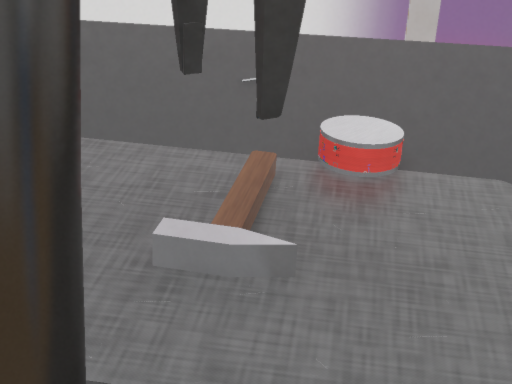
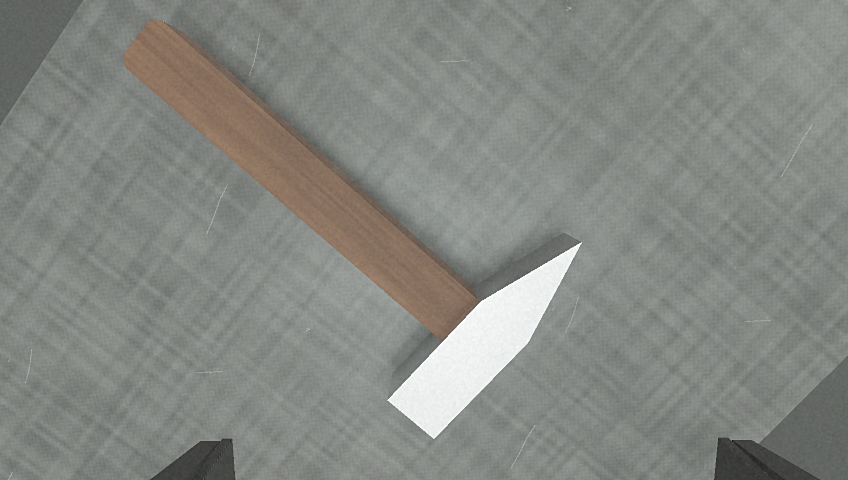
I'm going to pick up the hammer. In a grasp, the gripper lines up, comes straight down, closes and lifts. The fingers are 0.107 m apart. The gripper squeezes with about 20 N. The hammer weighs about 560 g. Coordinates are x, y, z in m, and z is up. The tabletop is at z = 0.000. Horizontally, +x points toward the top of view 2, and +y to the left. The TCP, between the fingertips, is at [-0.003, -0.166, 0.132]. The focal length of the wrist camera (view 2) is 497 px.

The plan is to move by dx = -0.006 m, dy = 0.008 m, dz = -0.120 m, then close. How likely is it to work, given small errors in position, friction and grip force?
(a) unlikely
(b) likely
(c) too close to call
b

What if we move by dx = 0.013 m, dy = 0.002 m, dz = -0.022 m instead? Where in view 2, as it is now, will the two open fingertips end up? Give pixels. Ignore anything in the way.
[257, 374] and [663, 373]

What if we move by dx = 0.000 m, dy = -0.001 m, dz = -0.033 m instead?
[280, 399] and [651, 398]

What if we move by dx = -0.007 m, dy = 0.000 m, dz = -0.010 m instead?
[253, 468] and [687, 467]

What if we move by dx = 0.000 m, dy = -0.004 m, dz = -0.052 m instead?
[308, 372] and [635, 371]
